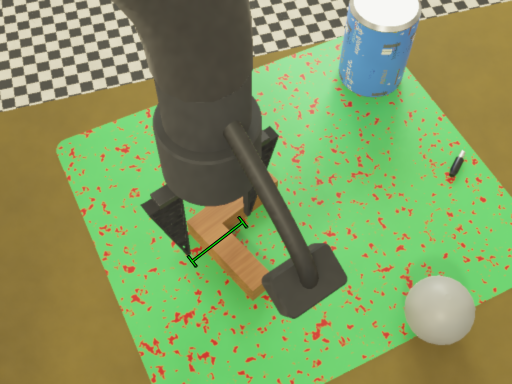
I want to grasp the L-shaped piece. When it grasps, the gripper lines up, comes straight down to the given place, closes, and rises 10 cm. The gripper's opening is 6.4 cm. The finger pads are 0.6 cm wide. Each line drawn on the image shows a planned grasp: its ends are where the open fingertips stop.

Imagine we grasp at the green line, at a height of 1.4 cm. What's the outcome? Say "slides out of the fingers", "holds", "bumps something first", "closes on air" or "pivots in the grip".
holds
